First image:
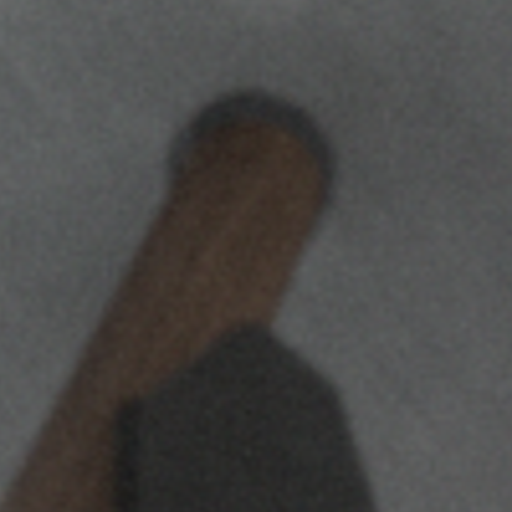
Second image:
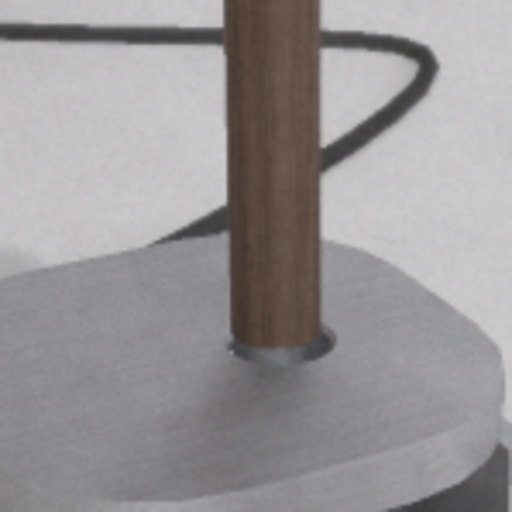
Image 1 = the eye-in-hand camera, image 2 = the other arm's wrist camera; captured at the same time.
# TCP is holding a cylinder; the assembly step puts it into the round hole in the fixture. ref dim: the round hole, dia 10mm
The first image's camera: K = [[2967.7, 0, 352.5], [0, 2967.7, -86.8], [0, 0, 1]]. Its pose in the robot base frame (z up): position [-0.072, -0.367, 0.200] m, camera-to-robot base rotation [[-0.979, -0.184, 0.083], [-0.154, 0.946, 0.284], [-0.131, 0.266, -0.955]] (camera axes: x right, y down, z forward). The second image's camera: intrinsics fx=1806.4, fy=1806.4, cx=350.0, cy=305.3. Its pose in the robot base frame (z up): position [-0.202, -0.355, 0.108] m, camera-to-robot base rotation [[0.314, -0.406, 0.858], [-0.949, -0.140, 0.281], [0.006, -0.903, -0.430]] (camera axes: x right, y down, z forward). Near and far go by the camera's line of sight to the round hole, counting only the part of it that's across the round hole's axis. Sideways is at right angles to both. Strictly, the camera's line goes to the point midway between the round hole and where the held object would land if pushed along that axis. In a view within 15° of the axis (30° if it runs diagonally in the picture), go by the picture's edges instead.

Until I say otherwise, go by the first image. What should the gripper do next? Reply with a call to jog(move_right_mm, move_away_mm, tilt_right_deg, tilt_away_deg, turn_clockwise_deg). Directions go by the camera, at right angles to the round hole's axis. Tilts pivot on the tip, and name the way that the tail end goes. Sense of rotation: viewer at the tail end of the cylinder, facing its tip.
jog(-0.3, -0.4, 0, 0, 0)
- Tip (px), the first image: [251, 187]
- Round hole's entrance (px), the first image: [252, 174]
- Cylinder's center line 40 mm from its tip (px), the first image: [117, 476]
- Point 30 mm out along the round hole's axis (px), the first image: [159, 374]
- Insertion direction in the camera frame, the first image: [0.13, -0.27, 0.96]
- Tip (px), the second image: [275, 329]
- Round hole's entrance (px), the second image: [280, 339]
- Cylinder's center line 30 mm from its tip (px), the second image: [272, 32]
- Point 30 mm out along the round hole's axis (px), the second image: [277, 44]
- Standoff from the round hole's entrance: 1 mm
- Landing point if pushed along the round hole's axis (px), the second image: [276, 339]
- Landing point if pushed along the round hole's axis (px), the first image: [254, 181]
